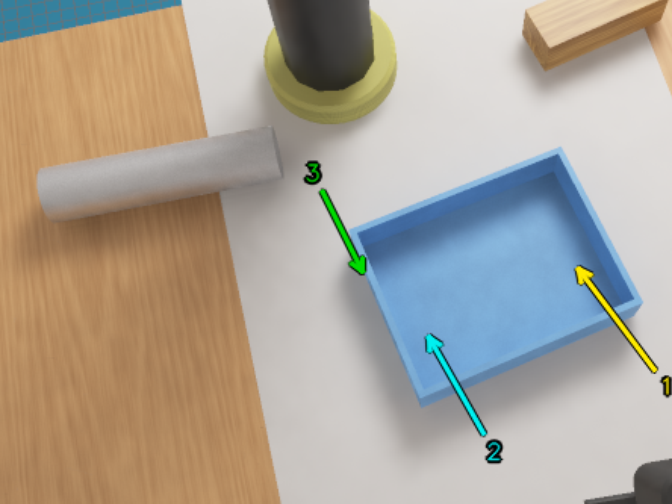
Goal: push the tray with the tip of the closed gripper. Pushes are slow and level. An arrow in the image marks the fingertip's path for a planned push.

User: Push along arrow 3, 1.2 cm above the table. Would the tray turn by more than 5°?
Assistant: Yes
